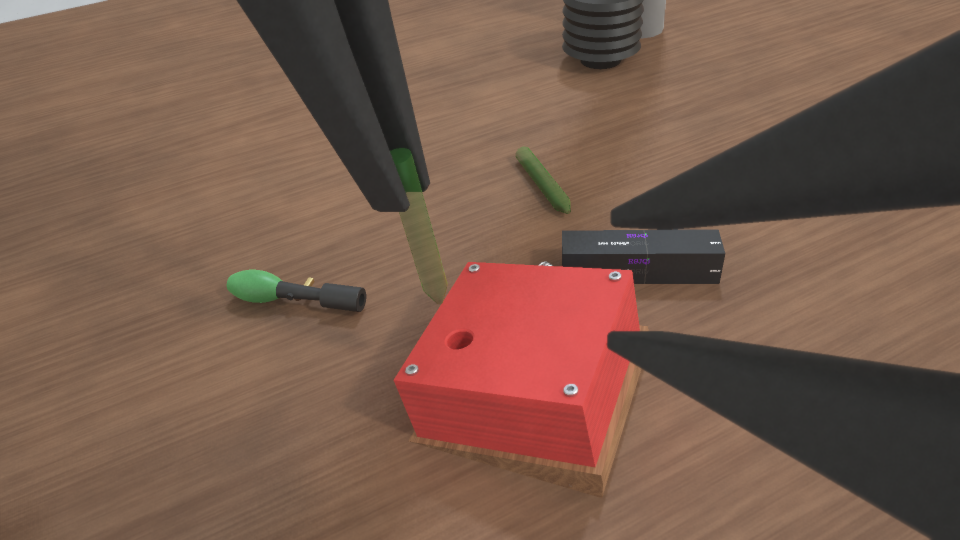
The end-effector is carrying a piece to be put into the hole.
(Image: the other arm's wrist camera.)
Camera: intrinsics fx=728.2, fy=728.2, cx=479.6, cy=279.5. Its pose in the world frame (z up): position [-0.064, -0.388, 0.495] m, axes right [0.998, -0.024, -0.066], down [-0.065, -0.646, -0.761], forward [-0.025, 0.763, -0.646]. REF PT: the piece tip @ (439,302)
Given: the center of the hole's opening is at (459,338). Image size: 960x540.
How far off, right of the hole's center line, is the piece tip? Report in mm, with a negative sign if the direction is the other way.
-2.7

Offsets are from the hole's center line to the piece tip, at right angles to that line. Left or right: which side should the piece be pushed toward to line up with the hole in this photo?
right

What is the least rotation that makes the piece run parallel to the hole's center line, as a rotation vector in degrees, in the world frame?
[-5, -3, -1]

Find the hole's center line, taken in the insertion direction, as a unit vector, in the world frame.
[0.16, -0.07, -0.98]

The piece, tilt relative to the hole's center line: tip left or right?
Left

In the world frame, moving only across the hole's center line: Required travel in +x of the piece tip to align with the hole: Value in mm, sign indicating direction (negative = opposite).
4.8

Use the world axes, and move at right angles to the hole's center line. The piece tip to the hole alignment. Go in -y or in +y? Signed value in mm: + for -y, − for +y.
9.6

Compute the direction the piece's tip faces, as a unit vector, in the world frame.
[0.11, 0.03, -0.99]

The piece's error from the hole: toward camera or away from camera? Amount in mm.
Away from camera, 10.5 mm.

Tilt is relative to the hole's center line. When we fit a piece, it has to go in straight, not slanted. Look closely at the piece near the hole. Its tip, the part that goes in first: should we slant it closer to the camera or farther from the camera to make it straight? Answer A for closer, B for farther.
A

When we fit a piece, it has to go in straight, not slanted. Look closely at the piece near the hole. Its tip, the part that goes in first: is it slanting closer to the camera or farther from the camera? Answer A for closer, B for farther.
B

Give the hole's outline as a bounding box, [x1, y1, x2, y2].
[446, 329, 472, 348]

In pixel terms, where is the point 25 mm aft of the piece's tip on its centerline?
(425,254)

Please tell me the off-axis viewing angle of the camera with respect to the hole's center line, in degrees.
51

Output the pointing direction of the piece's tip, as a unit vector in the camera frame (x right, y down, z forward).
[0.17, 0.73, 0.66]

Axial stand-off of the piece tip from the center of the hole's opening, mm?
11.8 mm

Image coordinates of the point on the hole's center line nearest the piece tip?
(451,315)

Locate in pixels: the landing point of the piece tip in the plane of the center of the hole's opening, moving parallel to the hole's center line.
(447,325)

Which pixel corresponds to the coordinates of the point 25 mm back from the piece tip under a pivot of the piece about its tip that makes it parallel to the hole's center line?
(422,250)
